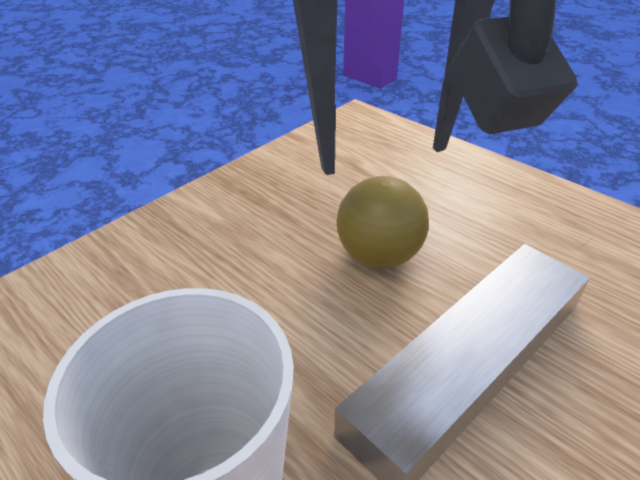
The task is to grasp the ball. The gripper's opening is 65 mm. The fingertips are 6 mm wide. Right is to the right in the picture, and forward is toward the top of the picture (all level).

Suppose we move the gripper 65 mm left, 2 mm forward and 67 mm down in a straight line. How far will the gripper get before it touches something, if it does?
About 30 mm
